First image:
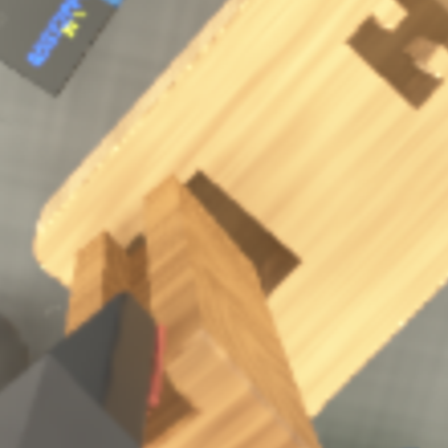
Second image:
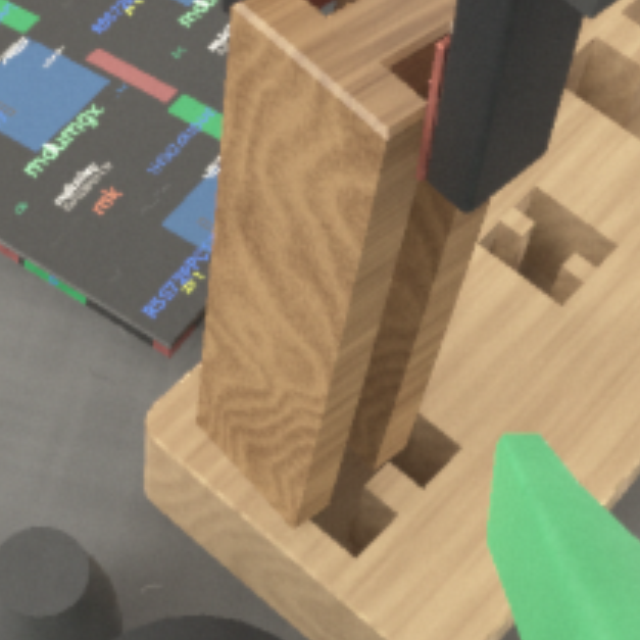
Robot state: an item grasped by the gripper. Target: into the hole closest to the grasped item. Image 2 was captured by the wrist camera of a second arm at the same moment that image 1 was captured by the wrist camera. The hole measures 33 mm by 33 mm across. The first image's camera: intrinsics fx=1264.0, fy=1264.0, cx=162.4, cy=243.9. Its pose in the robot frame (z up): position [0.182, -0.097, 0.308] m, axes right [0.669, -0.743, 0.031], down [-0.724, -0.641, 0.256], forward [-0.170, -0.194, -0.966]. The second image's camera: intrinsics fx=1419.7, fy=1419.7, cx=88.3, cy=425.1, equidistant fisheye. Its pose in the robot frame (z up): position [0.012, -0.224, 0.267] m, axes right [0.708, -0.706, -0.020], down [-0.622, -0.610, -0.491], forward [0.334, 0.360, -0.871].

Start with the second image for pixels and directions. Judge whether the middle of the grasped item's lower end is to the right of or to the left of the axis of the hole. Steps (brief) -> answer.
Leading end at [300, 437], hole at [346, 448]
Gap along the axis ≈ 0.2 mm
Pushed straight in, it lands at [300, 437]
Its miss has a component of 46.7 px to the left
Scale that way ≈ 5.15 px/mm
Offset = 46.7 / 5.15 = 9.1 mm
=> Left

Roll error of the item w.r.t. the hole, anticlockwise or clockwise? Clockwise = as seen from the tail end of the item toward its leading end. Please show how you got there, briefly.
Across its leading end, its midline runs from [255, 389] to [347, 486]
Matched to the hole, that would run from [248, 394] to [353, 480]
So it's rolled about 8° clockwise
=> Clockwise

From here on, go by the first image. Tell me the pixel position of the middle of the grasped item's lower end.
[164, 258]

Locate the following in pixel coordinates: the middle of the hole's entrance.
[203, 266]

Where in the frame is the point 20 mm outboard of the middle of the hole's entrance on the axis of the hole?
[208, 292]

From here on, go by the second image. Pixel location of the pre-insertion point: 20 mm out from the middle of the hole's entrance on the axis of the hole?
[361, 396]

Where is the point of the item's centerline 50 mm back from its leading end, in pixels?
[333, 289]

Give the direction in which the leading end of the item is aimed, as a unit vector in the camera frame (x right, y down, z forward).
[0.02, 0.49, 0.87]

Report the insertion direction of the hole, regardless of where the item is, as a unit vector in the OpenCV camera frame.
[0.02, 0.49, 0.87]

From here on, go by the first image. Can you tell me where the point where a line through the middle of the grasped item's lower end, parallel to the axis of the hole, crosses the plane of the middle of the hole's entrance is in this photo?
[164, 258]

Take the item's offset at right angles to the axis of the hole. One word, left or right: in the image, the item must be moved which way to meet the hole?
right
